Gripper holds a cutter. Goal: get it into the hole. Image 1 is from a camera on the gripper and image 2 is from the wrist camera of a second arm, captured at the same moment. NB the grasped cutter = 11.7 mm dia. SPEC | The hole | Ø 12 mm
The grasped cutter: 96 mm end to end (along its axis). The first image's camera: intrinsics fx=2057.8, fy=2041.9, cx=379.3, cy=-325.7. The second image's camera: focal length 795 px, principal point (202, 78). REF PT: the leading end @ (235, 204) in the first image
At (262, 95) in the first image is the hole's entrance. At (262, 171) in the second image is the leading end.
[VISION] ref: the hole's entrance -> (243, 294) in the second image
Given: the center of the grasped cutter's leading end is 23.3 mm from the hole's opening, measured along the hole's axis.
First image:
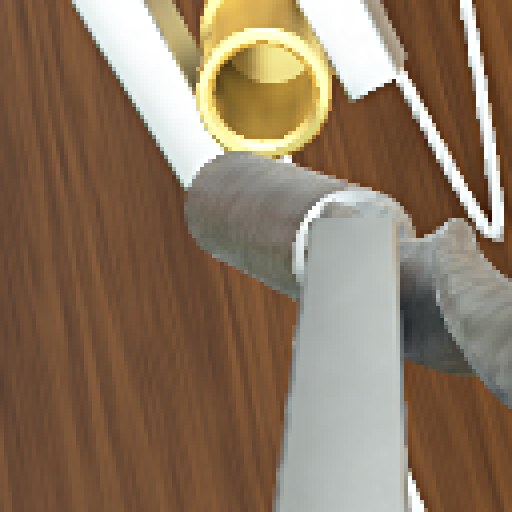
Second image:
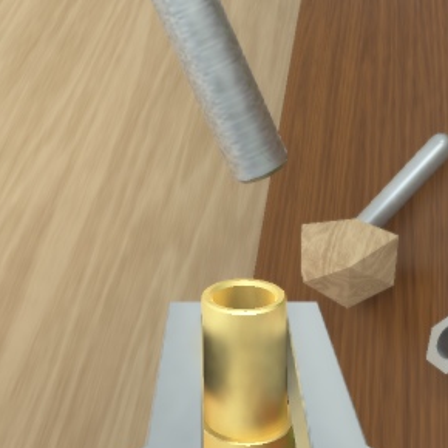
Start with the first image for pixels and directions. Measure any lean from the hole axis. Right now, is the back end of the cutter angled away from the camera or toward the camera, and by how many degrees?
Toward the camera, 17 degrees
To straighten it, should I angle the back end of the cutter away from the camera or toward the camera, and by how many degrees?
Away from the camera, 17 degrees
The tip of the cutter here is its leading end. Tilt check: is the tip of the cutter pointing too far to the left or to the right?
left
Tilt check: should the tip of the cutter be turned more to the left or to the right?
right
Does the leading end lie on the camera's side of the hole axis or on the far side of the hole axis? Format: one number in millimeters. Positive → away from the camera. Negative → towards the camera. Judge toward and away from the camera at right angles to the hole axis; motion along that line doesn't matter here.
5
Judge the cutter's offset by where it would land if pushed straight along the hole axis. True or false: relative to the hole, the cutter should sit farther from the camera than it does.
False
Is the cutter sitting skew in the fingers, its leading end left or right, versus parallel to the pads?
Left
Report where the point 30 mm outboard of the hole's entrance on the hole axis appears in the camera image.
(249, 182)
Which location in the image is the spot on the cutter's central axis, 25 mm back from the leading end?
(301, 232)
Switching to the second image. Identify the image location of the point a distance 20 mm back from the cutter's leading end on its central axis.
(220, 77)
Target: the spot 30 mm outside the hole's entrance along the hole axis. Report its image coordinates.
(241, 141)
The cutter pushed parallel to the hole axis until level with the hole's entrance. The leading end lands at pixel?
(263, 287)
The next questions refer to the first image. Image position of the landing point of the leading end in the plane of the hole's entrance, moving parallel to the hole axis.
(246, 134)
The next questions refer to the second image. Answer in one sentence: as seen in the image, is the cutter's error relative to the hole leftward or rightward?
Its error is rightward.
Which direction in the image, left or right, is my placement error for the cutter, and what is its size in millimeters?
Right, 4 mm
